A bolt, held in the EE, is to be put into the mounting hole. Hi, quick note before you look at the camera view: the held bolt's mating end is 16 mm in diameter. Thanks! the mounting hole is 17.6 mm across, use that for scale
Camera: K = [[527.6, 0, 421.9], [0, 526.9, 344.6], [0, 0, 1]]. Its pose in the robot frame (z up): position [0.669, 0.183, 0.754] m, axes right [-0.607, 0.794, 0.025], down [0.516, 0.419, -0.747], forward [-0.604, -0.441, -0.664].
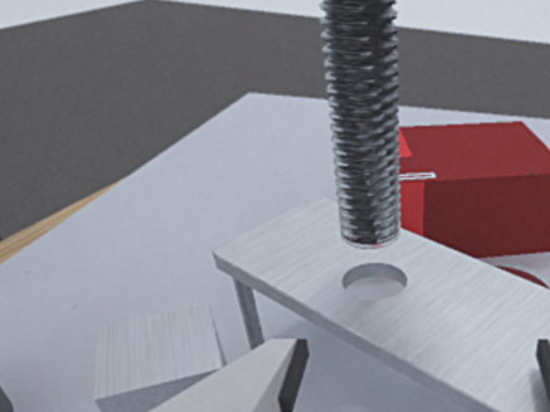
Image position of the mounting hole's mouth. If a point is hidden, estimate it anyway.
(374, 280)
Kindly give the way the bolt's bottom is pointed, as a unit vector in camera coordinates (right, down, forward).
[-0.02, 0.75, 0.66]
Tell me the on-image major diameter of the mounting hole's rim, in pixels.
66
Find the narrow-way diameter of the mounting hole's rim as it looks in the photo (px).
37
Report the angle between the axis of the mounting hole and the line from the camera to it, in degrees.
55.4
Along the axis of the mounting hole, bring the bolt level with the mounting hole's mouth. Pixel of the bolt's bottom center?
(371, 270)
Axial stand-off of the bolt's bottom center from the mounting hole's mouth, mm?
11.0 mm
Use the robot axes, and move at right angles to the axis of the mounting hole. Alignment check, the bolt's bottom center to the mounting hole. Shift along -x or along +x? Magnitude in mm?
3.1 mm +x
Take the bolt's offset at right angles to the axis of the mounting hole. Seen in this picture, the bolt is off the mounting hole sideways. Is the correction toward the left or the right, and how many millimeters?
Toward the right, 0.7 mm
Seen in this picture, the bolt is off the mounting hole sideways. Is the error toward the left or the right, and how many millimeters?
Toward the left, 0.7 mm
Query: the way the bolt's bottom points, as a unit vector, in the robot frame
[0.00, 0.01, -1.00]
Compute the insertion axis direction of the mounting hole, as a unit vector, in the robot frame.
[0.00, 0.00, -1.00]
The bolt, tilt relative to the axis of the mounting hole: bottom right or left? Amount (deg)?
0.3 deg right
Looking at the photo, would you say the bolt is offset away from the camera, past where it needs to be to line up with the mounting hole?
Yes
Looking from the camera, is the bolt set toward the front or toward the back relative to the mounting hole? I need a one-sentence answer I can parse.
It is set toward the back.
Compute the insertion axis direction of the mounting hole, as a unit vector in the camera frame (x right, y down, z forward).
[-0.03, 0.75, 0.66]
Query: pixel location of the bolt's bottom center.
(370, 235)
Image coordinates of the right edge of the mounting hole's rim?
(407, 279)
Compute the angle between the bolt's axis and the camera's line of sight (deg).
60.6
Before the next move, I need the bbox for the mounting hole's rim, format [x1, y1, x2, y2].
[342, 262, 407, 300]
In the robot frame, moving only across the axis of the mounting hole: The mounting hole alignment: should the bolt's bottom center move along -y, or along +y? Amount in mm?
3.8 mm +y
